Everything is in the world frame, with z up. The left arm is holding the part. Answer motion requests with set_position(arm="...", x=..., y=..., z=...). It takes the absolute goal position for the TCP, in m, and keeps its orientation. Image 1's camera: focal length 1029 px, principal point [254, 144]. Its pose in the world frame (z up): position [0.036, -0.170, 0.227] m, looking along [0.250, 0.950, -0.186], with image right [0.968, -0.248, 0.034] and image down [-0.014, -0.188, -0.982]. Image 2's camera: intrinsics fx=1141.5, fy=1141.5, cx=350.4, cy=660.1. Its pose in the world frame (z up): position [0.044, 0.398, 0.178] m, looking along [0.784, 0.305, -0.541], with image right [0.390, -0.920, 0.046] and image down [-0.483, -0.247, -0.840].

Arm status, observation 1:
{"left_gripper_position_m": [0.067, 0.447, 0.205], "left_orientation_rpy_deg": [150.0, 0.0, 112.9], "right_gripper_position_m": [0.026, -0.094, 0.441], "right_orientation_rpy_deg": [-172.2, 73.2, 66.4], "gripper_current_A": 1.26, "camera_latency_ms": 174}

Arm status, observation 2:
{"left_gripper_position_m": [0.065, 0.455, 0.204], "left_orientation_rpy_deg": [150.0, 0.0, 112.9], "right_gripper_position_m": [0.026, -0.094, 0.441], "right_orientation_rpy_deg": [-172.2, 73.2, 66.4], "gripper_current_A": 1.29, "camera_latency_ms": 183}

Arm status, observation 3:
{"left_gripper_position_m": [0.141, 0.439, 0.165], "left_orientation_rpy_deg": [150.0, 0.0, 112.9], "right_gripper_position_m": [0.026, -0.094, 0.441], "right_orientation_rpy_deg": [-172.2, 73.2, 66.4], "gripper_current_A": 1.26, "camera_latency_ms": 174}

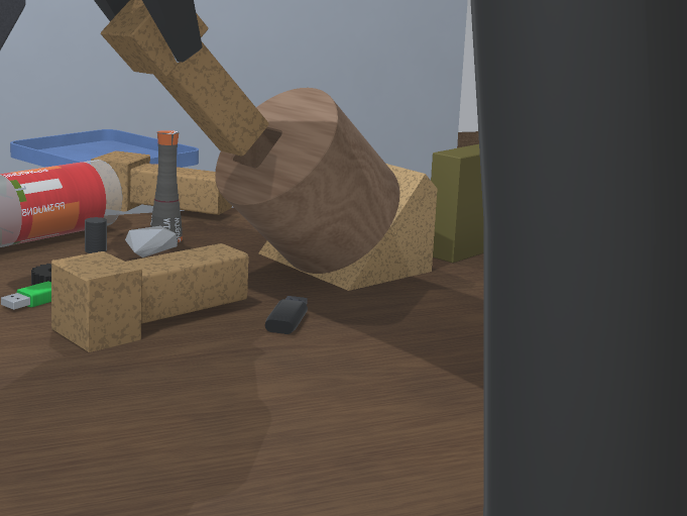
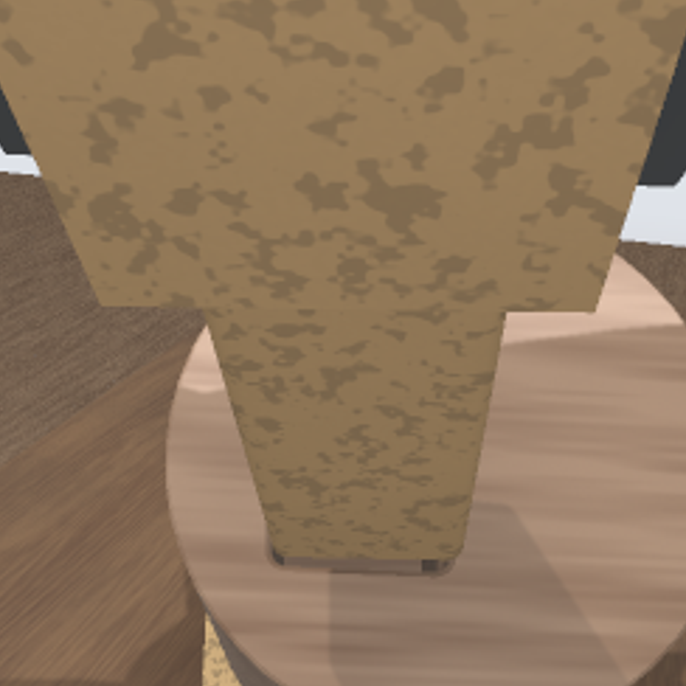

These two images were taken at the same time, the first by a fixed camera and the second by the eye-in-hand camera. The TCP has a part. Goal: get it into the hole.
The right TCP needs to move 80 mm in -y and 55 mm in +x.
set_position(arm="right", x=0.081, y=-0.174, z=0.441)

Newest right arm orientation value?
[-172.2, 73.2, 66.4]

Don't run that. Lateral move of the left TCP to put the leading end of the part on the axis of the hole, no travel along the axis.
set_position(arm="left", x=0.142, y=0.440, z=0.167)
